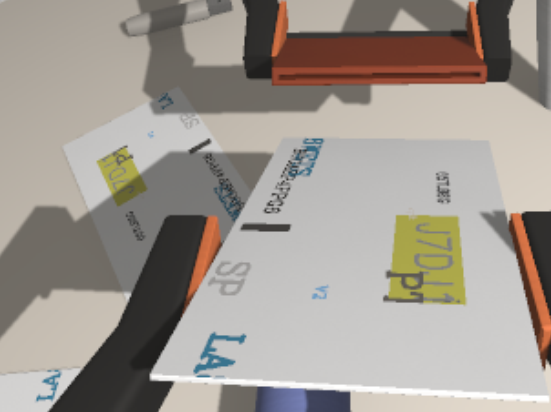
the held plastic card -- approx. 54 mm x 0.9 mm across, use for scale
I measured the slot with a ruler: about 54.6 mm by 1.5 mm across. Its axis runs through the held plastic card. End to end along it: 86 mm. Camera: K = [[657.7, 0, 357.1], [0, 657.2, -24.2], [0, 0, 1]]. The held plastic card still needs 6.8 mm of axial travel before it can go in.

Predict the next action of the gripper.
Swing the held plastic card's back end 6° to the right, pivoting on its tip. Move the held plastic card 15.4 mm nearer to the camera. Then slide it straight in.

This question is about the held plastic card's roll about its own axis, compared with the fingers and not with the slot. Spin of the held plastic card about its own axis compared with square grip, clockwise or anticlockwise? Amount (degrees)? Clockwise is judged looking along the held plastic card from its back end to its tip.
anticlockwise, 1°
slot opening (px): (379, 76)
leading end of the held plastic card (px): (384, 140)
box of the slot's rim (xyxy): [280, 72, 477, 79]
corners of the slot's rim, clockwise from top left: (280, 74), (477, 72), (477, 77), (281, 79)
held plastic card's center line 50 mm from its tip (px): (367, 243)
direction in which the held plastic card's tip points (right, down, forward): [0.10, -0.14, 0.98]
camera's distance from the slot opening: 18.0 cm
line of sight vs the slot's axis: 16°
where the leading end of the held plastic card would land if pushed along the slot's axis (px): (383, 130)
